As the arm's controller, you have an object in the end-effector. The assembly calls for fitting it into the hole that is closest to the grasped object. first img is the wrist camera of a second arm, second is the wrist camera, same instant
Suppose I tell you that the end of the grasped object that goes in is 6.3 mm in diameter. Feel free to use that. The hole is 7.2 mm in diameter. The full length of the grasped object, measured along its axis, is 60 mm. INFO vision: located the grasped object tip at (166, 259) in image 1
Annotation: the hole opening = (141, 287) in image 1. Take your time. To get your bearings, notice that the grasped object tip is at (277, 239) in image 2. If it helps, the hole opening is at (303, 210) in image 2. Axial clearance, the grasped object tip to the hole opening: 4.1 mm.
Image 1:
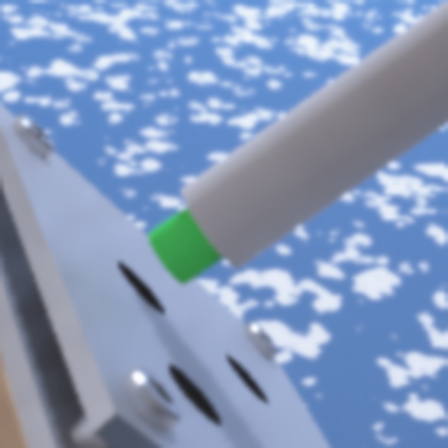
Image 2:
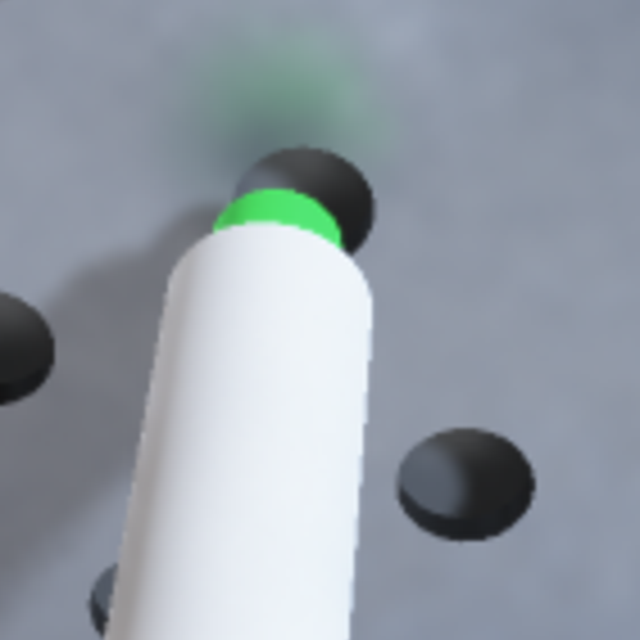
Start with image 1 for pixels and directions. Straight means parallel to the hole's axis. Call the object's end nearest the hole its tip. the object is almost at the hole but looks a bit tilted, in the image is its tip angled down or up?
its tip is angled up.
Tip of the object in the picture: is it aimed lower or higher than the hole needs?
higher
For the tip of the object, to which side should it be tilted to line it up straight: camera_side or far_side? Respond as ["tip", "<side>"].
["tip", "camera_side"]
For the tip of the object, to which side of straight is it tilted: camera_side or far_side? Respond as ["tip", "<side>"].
["tip", "far_side"]
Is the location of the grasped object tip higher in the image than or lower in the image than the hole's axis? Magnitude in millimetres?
0 mm
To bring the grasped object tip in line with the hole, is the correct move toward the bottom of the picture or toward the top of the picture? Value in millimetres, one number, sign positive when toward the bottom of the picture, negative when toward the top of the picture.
0
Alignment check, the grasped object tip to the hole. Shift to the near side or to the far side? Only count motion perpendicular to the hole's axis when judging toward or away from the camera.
Far side
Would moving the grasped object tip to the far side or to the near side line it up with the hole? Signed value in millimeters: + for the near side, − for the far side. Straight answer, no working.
-1
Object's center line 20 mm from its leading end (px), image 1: (330, 143)
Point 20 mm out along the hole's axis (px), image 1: (287, 154)
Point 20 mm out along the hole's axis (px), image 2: (306, 425)
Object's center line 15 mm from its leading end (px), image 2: (252, 433)
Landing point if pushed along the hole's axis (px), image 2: (277, 200)
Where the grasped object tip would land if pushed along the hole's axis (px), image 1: (136, 286)
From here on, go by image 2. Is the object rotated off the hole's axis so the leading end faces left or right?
Right
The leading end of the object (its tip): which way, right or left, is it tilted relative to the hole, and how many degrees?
Right, 4.1°
